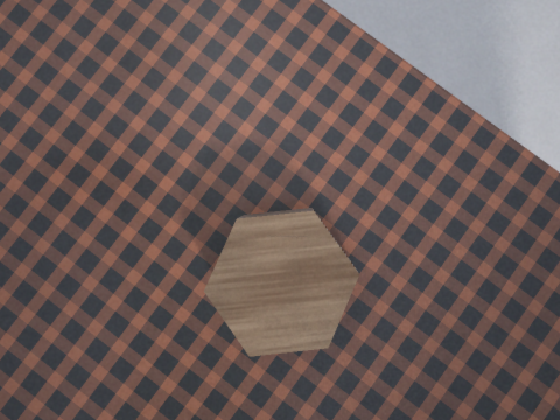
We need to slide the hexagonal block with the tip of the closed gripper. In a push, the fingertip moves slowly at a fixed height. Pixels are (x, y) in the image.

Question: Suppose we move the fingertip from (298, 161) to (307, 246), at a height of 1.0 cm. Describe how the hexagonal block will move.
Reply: It slides, and turns clockwise by about 20° (seen from above).
